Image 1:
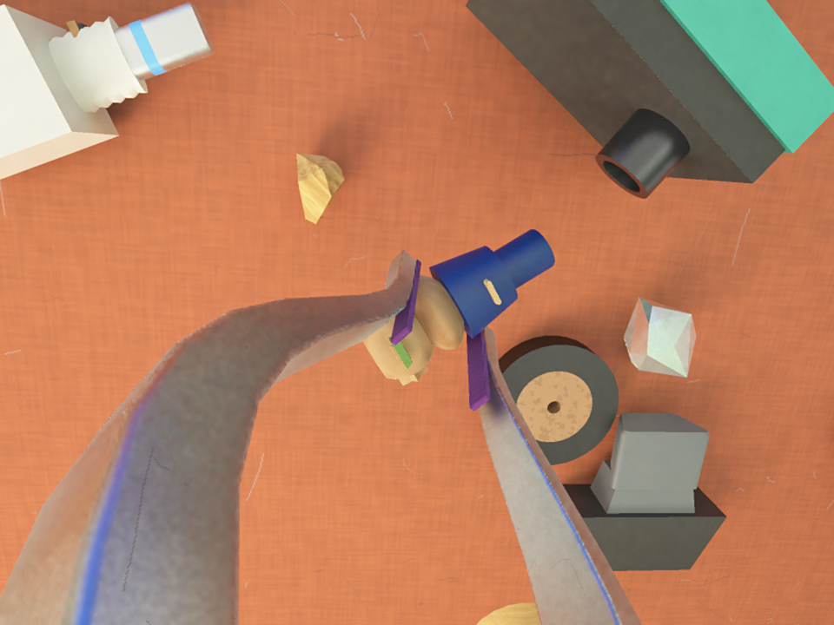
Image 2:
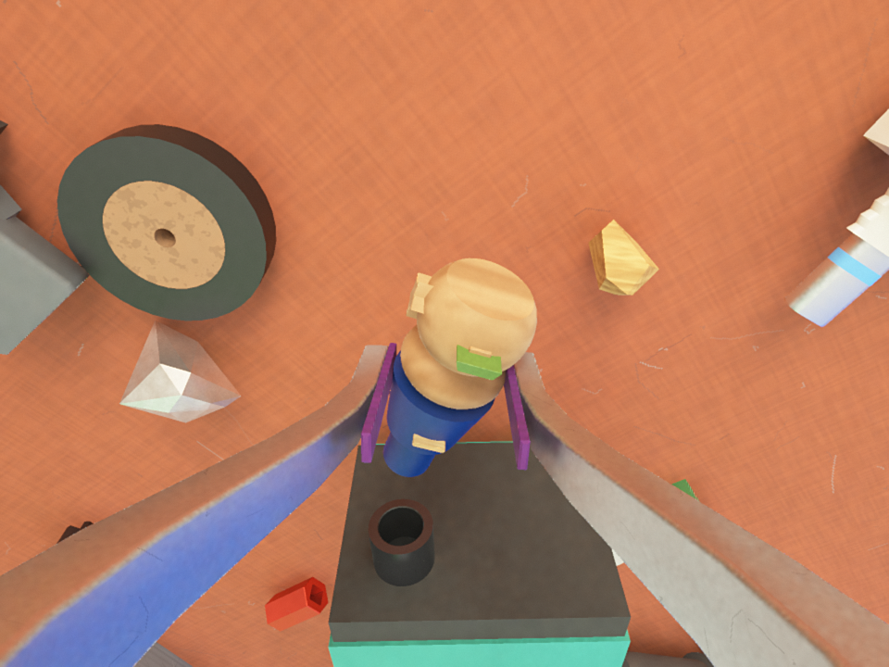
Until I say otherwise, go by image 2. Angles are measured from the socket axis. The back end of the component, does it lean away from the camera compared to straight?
No

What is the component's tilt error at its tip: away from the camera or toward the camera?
The tip is off by 10° away from the camera.

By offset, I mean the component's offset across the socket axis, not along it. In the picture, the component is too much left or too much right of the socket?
Too much right

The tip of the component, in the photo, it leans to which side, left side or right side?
left

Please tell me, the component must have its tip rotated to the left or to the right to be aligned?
To the right.

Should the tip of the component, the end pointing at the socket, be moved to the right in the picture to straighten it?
Yes
